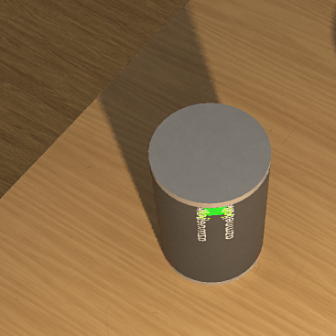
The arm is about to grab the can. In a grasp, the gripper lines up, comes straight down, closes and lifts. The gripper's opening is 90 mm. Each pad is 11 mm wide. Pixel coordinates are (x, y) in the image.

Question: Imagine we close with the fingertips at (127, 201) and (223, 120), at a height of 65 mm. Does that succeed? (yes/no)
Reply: no
